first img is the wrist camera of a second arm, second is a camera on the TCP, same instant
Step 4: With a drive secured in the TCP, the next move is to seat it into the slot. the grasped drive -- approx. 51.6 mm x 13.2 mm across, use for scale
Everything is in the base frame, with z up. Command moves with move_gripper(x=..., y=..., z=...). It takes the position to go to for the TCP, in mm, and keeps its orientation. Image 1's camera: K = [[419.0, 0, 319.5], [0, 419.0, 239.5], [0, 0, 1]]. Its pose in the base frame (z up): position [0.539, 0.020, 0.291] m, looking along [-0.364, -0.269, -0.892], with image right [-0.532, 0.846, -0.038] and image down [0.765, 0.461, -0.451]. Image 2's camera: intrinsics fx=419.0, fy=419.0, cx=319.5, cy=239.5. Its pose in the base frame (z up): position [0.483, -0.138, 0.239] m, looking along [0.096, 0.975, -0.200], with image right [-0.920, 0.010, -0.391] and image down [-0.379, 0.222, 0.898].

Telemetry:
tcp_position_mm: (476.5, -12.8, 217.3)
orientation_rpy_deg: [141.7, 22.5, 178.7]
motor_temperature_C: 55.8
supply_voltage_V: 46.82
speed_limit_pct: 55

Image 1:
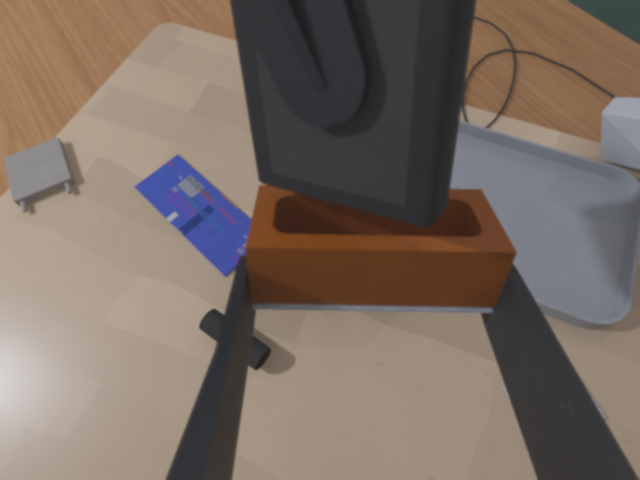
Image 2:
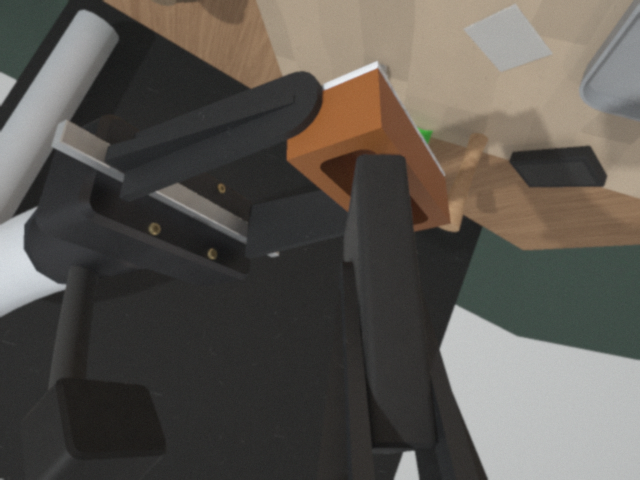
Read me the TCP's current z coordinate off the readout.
217.3
